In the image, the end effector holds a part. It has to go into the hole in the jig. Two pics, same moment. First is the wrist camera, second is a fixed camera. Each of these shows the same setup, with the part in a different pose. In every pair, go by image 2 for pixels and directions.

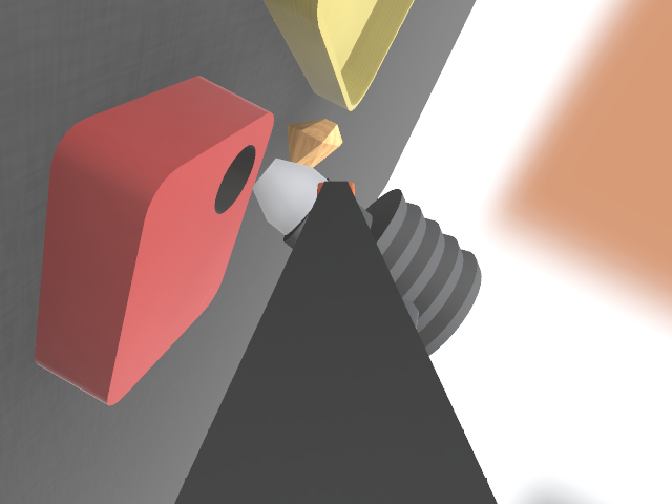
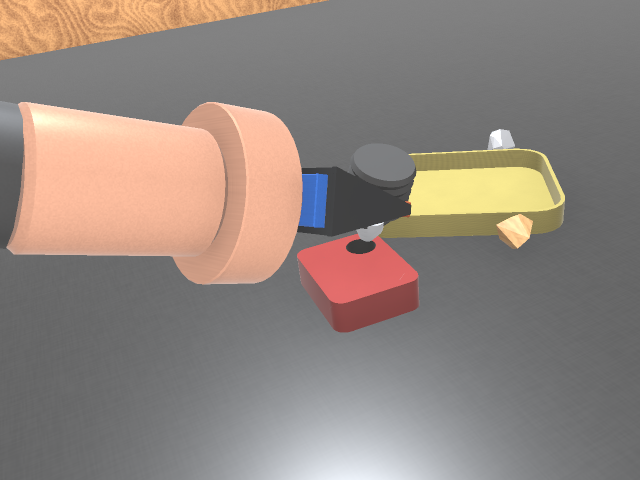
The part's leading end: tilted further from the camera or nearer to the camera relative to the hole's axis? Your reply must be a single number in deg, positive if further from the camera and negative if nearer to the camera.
15
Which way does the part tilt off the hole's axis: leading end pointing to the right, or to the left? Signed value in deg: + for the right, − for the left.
-13
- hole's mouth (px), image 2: (360,246)
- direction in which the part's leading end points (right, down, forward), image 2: [-0.13, 0.72, 0.68]

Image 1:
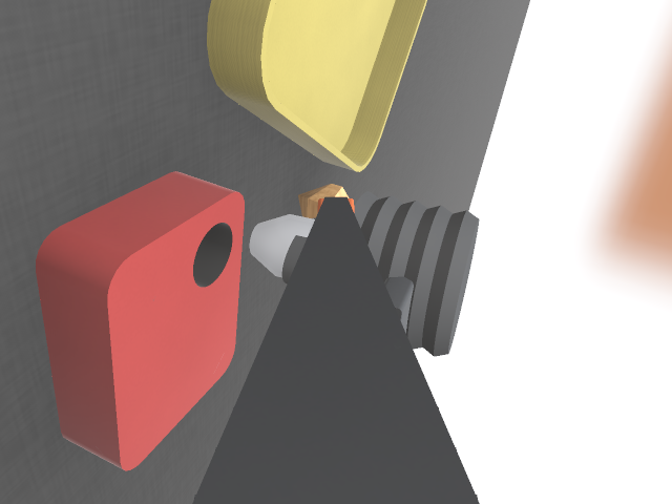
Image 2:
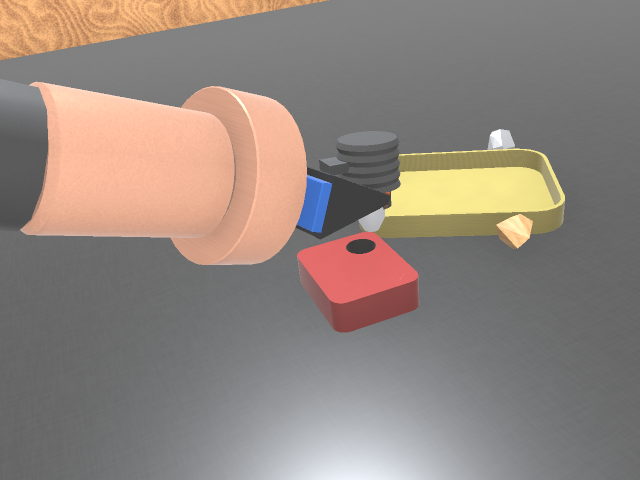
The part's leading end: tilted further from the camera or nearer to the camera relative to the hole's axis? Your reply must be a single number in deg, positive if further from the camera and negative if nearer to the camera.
-6
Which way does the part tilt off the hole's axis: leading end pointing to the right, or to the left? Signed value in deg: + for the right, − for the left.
-2
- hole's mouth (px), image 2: (360,246)
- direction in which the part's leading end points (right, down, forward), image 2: [0.07, 0.92, 0.38]

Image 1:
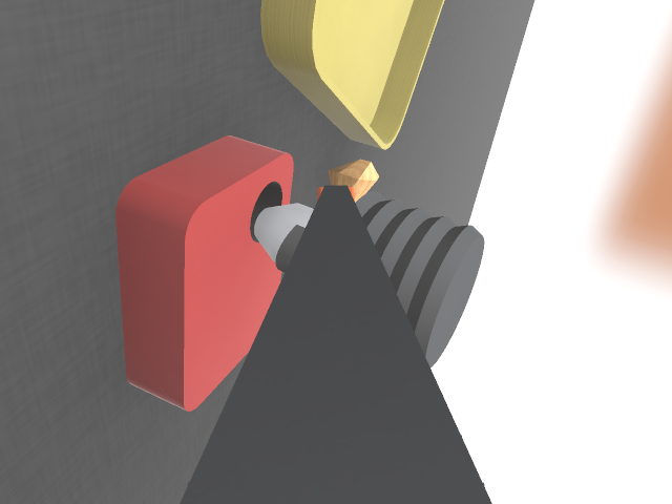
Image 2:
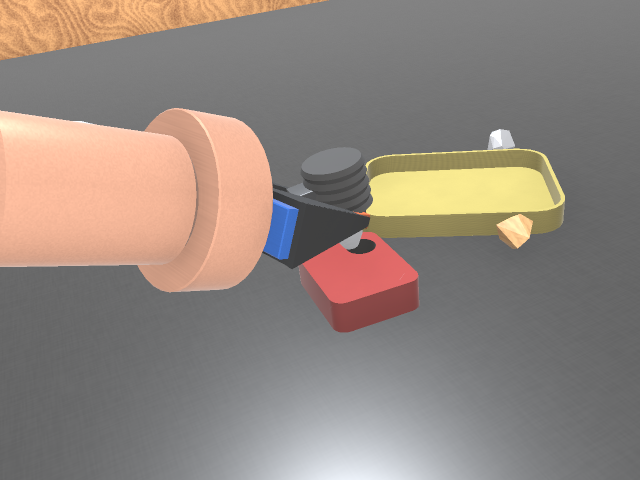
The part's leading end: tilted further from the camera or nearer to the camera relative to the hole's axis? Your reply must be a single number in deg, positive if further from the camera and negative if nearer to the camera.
2
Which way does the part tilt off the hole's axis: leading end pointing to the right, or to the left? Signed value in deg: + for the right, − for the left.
7
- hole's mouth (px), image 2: (360,246)
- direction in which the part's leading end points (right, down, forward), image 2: [0.22, 0.84, 0.50]

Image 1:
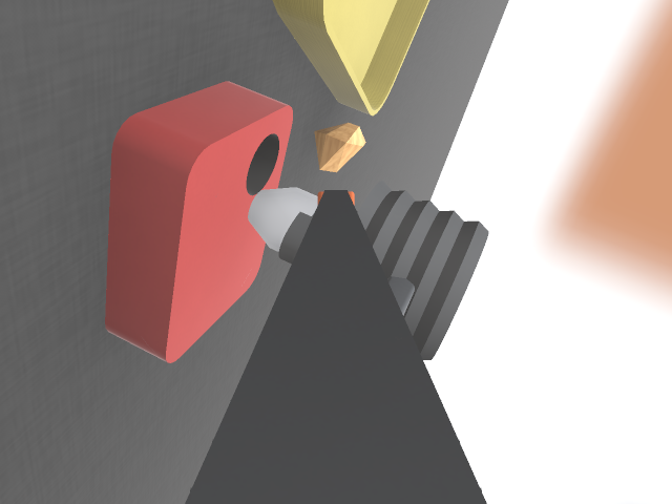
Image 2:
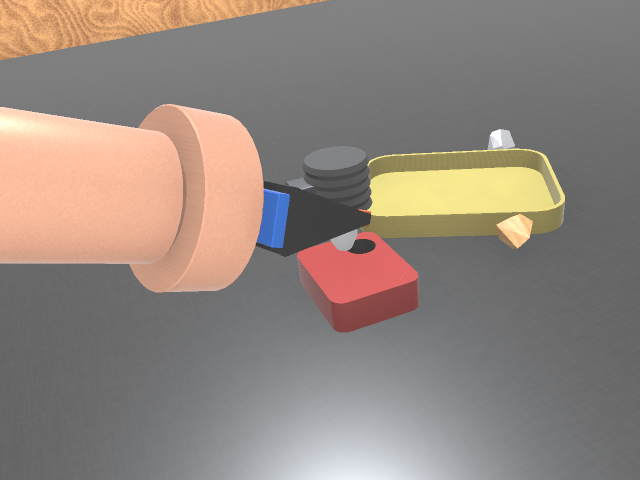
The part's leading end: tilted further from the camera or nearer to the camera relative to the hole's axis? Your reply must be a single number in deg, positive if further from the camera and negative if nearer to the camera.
0
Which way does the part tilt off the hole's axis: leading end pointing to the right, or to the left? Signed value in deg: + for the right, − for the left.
0
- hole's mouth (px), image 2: (360,246)
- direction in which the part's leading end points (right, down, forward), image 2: [0.11, 0.87, 0.48]
